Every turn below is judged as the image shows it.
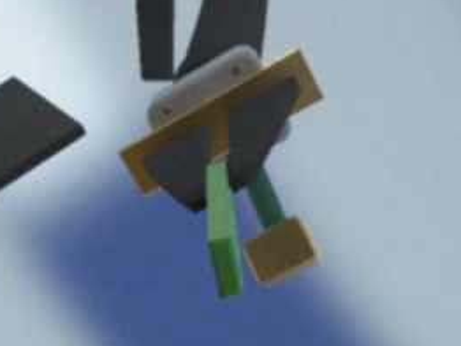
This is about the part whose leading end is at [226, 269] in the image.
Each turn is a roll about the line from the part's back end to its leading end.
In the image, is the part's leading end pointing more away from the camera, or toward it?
toward
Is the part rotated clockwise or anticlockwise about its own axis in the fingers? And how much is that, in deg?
17° clockwise
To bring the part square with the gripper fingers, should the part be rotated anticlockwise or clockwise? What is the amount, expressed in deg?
17° anticlockwise
